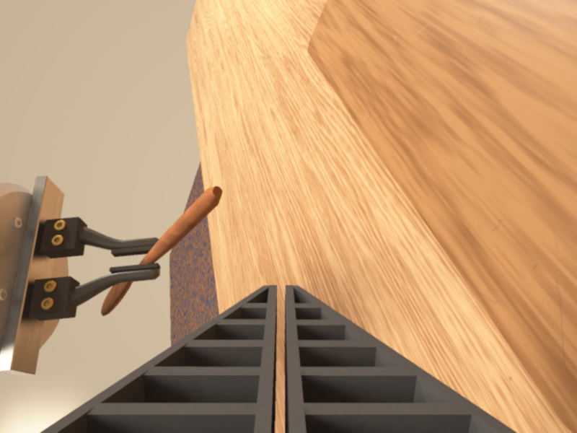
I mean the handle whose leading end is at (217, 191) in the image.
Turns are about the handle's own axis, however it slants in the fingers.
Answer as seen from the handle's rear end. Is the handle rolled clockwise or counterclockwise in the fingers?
counterclockwise
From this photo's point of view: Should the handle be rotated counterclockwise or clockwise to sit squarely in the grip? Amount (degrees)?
20 deg counterclockwise
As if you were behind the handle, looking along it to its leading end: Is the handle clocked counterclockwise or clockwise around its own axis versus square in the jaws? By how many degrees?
20 deg counterclockwise
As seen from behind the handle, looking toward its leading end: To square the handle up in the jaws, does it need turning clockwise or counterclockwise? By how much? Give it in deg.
20 deg clockwise
